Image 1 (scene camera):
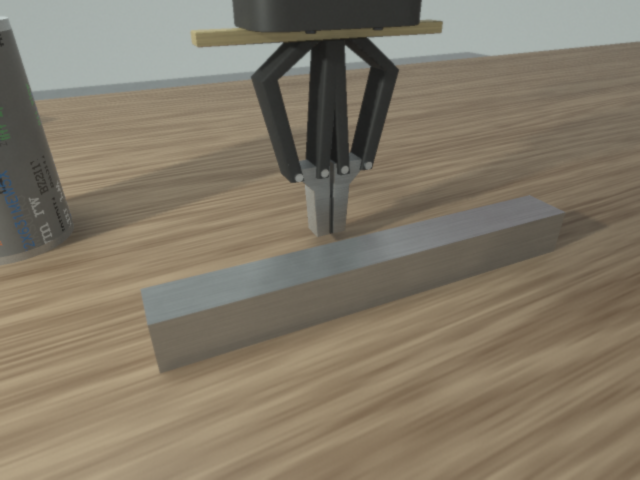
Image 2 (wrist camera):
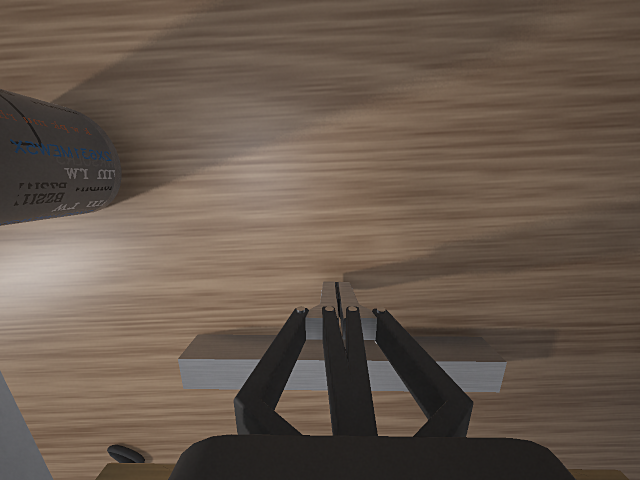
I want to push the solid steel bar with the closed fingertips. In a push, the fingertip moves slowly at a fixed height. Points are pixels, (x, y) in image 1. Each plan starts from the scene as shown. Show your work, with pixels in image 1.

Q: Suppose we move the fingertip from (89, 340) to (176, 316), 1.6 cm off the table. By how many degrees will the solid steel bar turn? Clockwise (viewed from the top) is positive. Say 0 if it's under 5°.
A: Center of mass: (380, 267)
The line of the push goes through the center of mass.
That leaves almost no lever to turn it.
Answer: 0

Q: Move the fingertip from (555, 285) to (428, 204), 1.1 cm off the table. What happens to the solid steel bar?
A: Center of mass: (380, 267)
Looking along the push, its line passes 6.9 cm right of the center of mass.
Pushing on the right turns it counterclockwise.
Answer: It slides, and turns counterclockwise by about 30° (seen from above).

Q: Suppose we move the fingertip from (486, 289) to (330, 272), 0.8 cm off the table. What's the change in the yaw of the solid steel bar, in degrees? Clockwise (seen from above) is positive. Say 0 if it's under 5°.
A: Center of mass: (380, 267)
Looking along the push, its line passes 0.3 cm left of the center of mass.
That leaves almost no lever to turn it.
Answer: 0

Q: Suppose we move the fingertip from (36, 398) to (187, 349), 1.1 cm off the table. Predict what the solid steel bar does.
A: Center of mass: (380, 267)
Looking along the push, its line passes 1.2 cm right of the center of mass.
The fingertip meets that side 57° from head-on, so it slides along it, and the force ends up near the center of mass.
Answer: It slides along with almost no turn.
